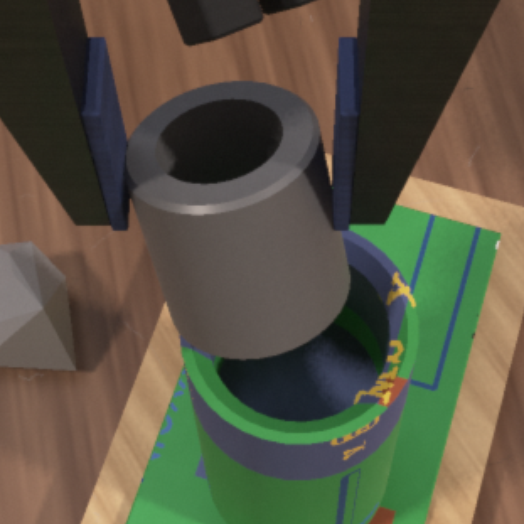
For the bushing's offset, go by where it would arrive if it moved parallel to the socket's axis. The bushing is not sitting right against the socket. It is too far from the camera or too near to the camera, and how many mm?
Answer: Too far from the camera, by 3 mm.
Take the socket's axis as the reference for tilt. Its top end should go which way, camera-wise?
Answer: Toward the camera.
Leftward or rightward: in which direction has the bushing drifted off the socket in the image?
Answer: Leftward
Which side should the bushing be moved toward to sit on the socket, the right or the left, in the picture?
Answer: right
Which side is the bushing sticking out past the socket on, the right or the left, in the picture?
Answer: left
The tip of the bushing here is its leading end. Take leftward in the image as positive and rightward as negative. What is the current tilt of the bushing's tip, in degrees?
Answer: -9°
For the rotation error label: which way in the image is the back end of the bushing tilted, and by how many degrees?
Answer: Left, 9°
